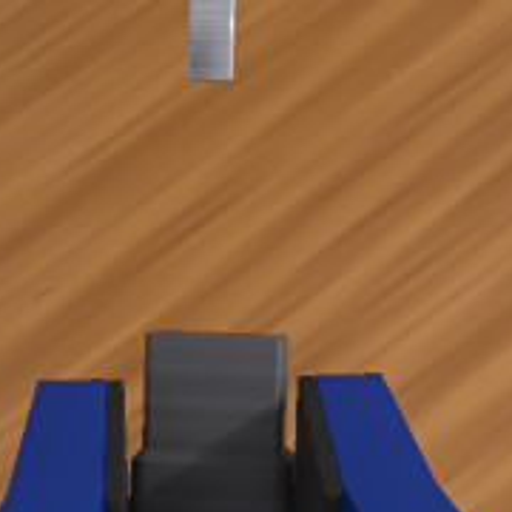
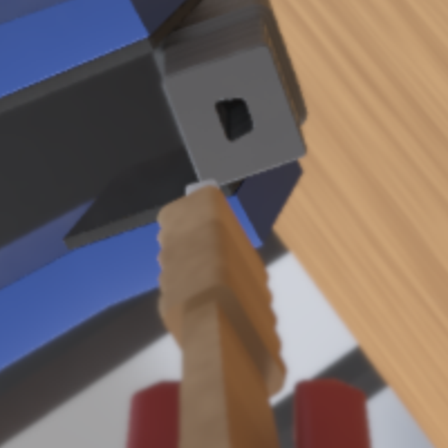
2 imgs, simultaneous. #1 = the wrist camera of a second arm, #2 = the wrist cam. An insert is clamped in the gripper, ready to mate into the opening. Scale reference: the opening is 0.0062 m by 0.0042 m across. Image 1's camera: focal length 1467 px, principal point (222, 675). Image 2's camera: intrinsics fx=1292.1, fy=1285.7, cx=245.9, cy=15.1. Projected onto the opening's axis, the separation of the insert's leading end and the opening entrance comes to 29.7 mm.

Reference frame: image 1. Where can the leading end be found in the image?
(209, 80)
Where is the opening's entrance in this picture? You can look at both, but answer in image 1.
(219, 333)
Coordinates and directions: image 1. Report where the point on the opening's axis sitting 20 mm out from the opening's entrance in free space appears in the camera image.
(225, 168)
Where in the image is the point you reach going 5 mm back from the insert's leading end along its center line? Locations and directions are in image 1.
(210, 36)
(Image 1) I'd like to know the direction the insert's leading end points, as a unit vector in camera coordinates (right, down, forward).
[-0.04, 0.97, 0.23]
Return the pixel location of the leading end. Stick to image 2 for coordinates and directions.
(209, 199)
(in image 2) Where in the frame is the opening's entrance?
(235, 117)
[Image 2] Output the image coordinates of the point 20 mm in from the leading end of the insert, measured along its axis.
(217, 277)
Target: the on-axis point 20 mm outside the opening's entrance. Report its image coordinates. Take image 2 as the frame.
(242, 172)
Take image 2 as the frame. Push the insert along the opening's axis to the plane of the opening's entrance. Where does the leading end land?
(204, 113)
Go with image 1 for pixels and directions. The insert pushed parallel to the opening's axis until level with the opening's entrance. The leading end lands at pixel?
(201, 333)
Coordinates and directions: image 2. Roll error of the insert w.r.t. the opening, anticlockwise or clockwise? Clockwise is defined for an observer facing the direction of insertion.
anticlockwise
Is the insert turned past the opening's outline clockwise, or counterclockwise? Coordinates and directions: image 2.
counterclockwise
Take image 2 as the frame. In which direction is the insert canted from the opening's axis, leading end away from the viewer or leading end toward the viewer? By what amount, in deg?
0 deg
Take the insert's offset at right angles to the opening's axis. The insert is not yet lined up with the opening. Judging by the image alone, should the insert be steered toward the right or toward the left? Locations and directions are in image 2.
Toward the right
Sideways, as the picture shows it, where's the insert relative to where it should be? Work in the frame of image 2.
Too far left
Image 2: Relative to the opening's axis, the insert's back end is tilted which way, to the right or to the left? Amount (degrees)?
1 deg right
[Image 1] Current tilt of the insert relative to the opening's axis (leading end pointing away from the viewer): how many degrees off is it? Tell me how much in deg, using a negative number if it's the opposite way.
-1
